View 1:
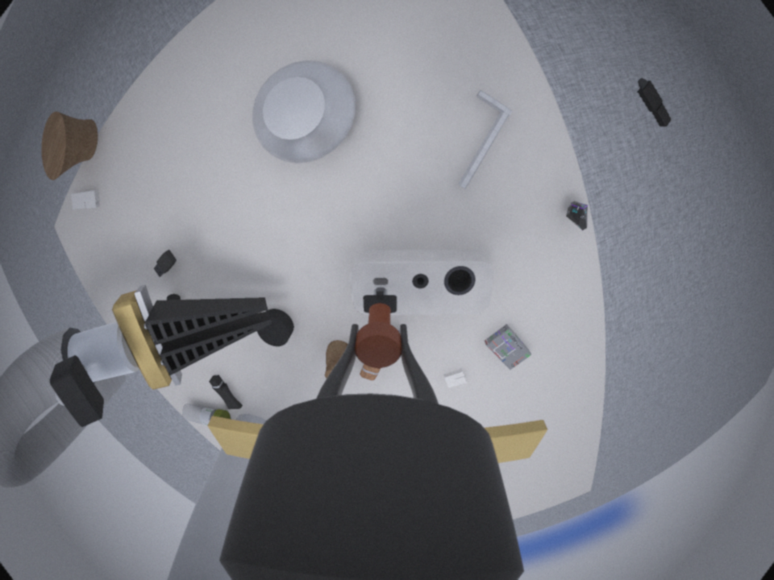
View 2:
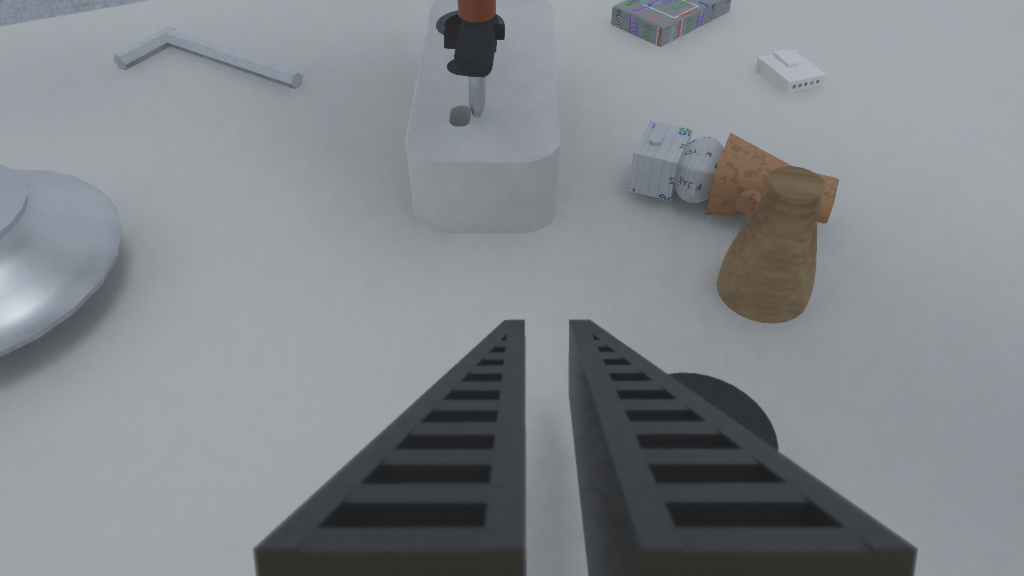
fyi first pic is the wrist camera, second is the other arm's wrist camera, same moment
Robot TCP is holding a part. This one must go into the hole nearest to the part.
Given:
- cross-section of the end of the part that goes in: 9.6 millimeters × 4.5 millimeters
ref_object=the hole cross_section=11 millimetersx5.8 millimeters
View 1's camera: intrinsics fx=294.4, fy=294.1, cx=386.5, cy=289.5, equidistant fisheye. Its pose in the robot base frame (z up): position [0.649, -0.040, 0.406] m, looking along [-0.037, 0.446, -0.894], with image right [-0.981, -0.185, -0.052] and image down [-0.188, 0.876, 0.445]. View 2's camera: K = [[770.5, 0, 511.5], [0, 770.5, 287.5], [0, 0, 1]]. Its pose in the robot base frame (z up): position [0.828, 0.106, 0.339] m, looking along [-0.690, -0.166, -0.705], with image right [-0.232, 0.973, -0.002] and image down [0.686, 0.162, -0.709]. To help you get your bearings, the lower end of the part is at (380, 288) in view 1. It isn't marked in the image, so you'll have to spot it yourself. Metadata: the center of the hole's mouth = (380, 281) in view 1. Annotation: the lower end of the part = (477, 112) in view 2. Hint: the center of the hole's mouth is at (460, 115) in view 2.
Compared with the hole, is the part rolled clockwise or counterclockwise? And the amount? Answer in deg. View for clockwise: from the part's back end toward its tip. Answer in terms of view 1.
2 degrees clockwise
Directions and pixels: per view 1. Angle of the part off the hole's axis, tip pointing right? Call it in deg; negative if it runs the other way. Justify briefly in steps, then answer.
Tip at (380, 288)
50 mm back along its center line: (379, 329)
If it were straight, that would be at (374, 327)
The difference has a component of 4.9 px right
At about 1.78 px/mm, that's 4.9 / 1.78 = 2.8 mm
Its back end leans asin(2.8 / 50) = 3° that way, so its tip points left
=> -3
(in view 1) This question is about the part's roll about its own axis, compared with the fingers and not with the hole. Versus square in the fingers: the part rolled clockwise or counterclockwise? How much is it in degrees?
0 degrees
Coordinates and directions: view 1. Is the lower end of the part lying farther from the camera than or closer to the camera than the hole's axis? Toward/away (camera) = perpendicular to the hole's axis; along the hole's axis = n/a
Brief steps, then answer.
View 1: tip at (380, 288), hole at (380, 281)
View 2: tip at (477, 112), hole at (460, 115)
Let g be the gap along the axis, d the offset away from view 1's camera, and s the offset to the right in view 1
s ≈ 0.9 mm
In view 1 it looks 4.8 mm out along the axis: 0.43 g + 0.91 d = 4.8
In view 2 it looks 0.6 mm out along the axis: 0.85 g - 0.15 d + 0.51 s = 0.6
Solving: g = 1.0 mm, d = 4.8 mm
=> Farther
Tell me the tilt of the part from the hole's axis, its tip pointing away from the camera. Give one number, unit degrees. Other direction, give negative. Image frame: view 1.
-1
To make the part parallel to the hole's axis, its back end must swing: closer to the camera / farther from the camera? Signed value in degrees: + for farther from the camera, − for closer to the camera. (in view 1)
-1
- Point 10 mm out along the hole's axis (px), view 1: (379, 287)
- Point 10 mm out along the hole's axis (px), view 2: (458, 84)
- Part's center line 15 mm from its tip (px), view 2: (477, 62)
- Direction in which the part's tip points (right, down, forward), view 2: [-0.02, 0.74, 0.67]
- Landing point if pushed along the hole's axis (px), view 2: (477, 115)
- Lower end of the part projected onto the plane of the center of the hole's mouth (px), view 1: (380, 287)
